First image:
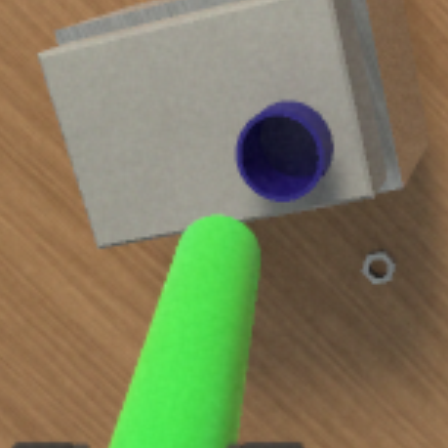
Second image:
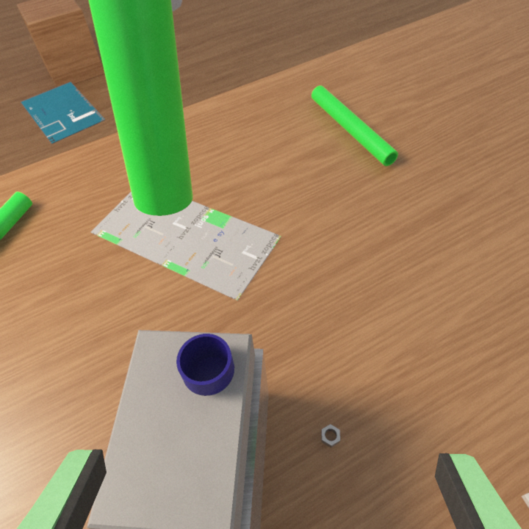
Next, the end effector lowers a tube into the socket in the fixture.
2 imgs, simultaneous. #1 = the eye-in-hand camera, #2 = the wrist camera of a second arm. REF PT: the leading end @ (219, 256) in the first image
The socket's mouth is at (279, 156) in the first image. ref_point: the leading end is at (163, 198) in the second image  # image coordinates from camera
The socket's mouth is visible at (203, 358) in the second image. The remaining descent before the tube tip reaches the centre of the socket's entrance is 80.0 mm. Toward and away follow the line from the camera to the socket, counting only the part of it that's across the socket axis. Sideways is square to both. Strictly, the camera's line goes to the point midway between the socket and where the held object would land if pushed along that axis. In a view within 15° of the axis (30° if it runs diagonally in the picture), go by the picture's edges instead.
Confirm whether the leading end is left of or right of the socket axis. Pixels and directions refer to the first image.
right

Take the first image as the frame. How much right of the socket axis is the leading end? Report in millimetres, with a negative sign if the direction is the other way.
+7.6

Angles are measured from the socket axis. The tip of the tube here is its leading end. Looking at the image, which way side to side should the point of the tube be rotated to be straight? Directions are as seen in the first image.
Right

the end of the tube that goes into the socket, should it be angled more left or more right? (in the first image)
right
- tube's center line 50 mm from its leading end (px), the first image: (193, 365)
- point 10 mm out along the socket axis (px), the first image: (269, 166)
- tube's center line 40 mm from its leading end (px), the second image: (134, 24)
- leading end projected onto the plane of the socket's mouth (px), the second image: (210, 341)
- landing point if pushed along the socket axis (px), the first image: (311, 157)
